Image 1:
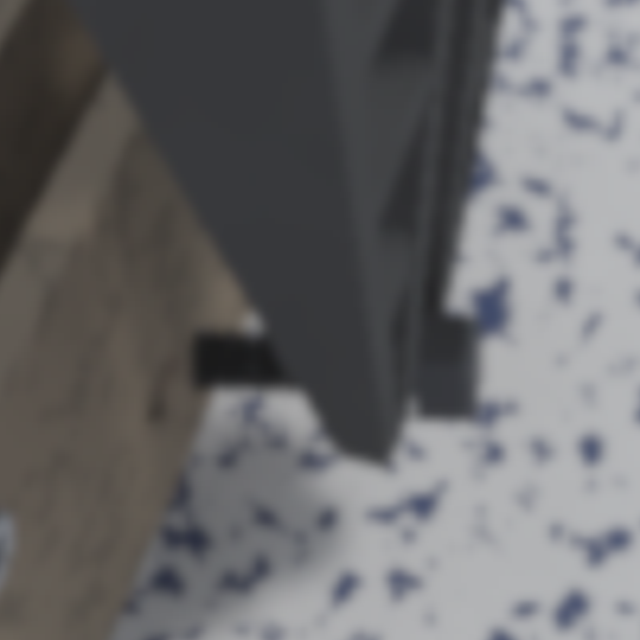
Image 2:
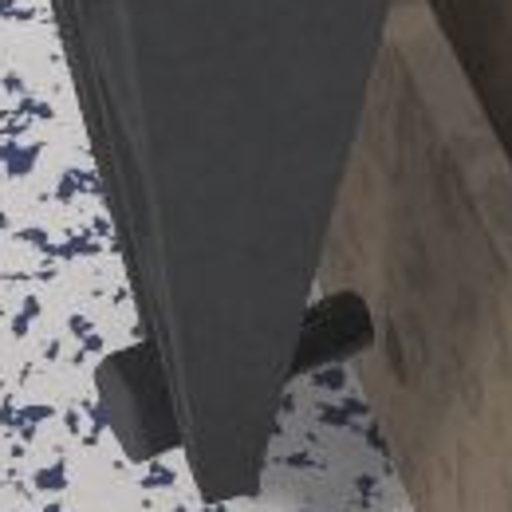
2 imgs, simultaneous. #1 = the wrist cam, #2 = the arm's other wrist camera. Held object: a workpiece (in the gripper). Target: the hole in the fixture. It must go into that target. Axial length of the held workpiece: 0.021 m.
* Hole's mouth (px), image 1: (163, 389)
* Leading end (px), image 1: (196, 359)
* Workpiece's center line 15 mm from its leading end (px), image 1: (398, 366)
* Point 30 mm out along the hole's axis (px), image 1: (545, 490)
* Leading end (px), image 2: (359, 318)
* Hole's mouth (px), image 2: (392, 349)
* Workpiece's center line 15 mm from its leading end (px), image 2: (186, 385)
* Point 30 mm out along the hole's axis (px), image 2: (31, 448)
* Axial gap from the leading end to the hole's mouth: 3 mm
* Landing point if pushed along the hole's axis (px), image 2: (396, 308)
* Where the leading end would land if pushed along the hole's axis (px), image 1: (157, 349)

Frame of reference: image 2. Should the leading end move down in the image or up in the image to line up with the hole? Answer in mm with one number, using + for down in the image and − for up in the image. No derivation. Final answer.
3

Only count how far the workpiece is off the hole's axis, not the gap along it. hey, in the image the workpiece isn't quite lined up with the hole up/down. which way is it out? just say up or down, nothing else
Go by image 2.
up

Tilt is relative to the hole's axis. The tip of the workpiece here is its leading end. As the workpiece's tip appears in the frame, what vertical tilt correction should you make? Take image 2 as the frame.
Tip tilted down

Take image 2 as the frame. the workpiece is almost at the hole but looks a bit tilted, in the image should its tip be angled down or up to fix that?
its tip should be angled down.

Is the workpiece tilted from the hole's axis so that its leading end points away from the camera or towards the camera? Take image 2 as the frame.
Away

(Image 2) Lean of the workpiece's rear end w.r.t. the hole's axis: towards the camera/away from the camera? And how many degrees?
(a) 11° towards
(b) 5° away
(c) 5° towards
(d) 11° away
a

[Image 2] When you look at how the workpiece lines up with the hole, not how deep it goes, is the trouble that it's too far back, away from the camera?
No

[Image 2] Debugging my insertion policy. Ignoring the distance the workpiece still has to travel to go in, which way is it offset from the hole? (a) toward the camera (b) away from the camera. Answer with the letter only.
a
